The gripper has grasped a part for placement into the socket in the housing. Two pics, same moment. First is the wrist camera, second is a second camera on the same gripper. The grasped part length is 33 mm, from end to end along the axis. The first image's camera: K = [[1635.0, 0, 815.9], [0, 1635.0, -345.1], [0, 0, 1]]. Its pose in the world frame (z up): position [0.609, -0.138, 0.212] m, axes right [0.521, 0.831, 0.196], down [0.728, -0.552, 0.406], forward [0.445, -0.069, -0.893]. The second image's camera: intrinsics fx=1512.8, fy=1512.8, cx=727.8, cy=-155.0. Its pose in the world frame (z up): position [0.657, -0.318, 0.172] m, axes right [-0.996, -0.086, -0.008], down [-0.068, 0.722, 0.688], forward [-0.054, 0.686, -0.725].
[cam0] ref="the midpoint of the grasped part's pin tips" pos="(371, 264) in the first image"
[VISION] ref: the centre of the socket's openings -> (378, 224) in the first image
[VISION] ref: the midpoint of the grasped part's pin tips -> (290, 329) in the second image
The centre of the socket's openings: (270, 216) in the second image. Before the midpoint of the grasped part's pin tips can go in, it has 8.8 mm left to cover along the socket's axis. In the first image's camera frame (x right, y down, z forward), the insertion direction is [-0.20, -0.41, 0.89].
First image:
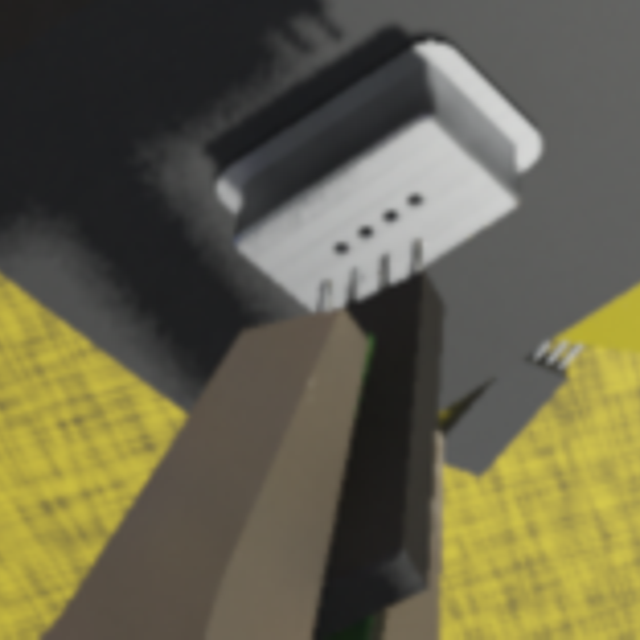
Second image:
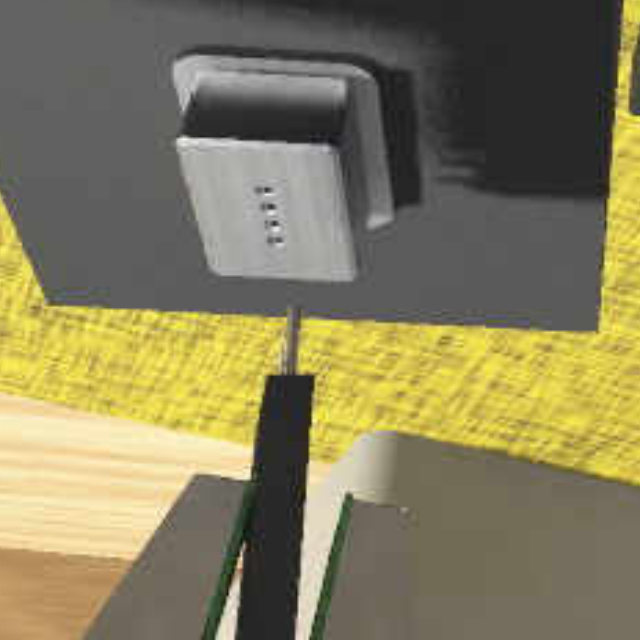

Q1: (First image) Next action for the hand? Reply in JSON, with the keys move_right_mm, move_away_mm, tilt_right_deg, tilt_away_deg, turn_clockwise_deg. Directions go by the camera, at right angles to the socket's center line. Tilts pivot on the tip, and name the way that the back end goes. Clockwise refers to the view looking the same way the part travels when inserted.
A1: {"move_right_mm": 0.3, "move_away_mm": 4.1, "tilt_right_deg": 2, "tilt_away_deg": 8, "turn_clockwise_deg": -12}
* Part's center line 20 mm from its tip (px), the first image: (347, 454)
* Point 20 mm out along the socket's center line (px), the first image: (366, 421)
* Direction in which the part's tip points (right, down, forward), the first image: [-0.18, -0.28, 0.94]
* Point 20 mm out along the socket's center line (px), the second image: (209, 449)
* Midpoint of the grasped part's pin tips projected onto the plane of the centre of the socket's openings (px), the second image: (313, 234)
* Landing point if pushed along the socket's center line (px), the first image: (376, 186)
